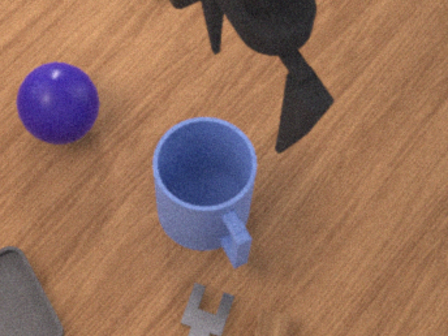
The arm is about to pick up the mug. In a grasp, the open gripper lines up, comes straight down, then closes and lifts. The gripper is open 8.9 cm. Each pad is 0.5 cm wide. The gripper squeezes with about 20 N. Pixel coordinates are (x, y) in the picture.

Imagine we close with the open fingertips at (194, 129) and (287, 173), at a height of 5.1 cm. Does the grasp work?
No.
